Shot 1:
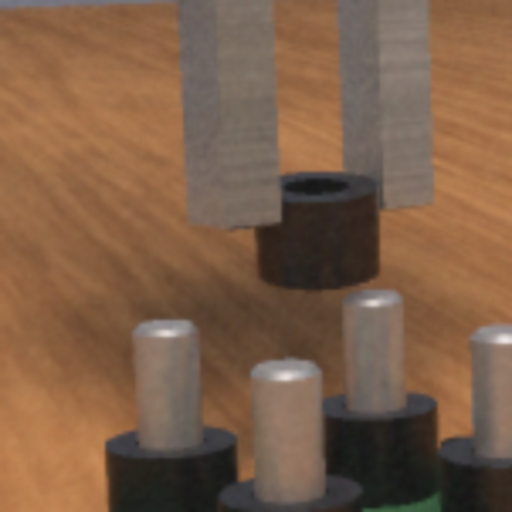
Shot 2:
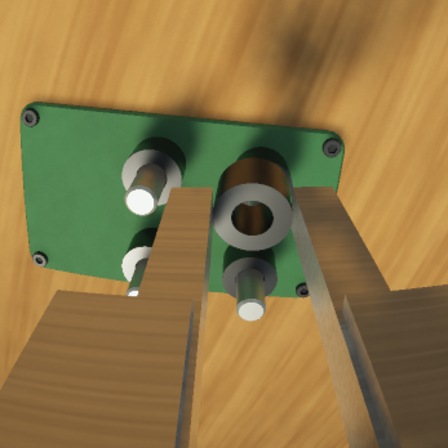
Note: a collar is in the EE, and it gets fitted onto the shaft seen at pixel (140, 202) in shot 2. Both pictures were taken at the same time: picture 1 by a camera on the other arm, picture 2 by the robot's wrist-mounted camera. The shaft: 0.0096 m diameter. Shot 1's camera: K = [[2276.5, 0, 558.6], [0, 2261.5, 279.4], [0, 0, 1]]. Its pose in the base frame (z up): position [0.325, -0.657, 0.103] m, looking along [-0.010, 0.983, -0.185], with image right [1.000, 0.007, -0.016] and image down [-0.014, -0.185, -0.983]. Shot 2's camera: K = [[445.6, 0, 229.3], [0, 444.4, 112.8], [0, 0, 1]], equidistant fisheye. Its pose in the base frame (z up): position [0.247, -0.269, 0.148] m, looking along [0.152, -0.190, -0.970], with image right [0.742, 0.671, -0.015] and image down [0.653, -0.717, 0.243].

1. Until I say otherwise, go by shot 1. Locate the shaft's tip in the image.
[165, 324]
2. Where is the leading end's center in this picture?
[318, 273]
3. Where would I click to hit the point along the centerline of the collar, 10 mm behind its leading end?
[317, 212]
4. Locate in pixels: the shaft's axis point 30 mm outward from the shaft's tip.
[155, 123]
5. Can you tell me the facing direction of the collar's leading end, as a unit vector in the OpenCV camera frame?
[0.00, 0.96, 0.29]
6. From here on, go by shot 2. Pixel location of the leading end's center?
[253, 189]
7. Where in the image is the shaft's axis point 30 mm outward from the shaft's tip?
[114, 258]
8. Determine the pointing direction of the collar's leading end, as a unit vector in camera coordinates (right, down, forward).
[0.07, -0.33, 0.94]
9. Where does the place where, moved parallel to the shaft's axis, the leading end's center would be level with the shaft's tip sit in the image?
[253, 185]
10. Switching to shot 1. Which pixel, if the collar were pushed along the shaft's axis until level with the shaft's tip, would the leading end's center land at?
[319, 290]
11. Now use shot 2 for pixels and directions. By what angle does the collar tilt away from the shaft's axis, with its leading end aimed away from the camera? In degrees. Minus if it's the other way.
-6.0
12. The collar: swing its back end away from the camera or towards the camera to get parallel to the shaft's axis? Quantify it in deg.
6.0° towards
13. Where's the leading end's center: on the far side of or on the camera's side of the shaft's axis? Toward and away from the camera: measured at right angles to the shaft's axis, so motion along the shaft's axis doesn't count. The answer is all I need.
Camera's side
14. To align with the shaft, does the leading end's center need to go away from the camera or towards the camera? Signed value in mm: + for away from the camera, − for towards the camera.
+12.2
